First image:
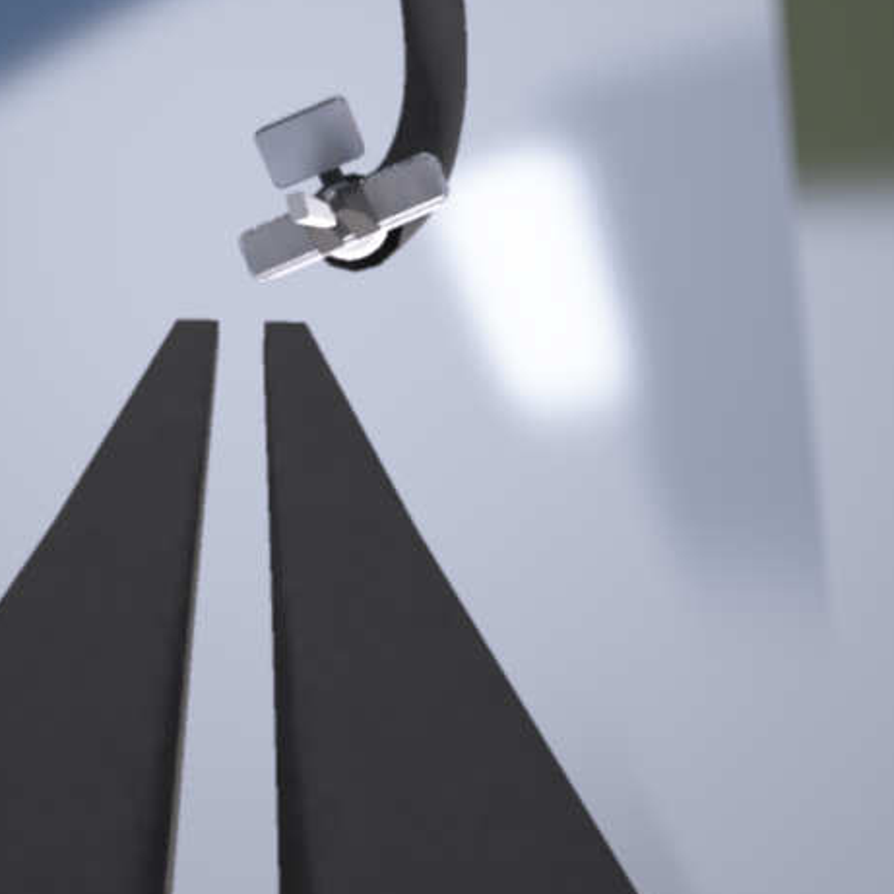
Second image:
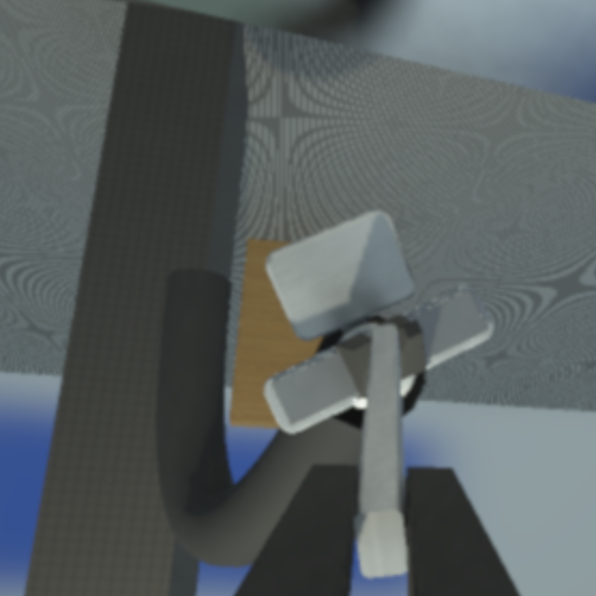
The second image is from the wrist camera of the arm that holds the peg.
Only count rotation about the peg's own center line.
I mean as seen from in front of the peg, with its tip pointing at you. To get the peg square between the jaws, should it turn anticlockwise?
Yes
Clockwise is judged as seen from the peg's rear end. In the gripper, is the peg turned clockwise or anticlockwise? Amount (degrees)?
Anticlockwise, 8°
